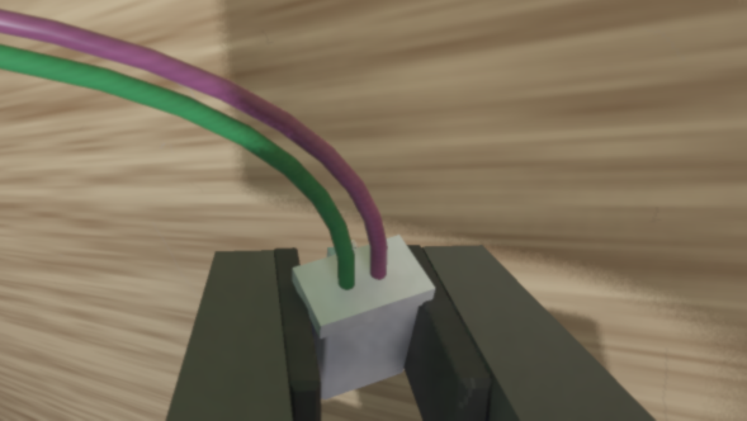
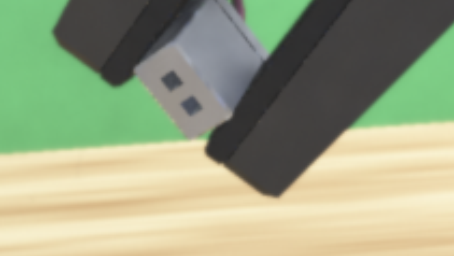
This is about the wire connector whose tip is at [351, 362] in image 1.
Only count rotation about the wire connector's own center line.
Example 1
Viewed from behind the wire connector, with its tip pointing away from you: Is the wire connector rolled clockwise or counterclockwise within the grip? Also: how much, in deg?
18° counterclockwise
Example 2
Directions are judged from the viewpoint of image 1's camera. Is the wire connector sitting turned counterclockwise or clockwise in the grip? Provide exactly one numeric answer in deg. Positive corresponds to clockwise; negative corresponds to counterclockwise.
-18
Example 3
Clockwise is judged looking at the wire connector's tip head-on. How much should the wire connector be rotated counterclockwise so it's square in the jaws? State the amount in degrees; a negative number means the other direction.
18
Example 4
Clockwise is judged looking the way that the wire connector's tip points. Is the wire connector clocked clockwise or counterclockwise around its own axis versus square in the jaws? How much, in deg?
18° counterclockwise
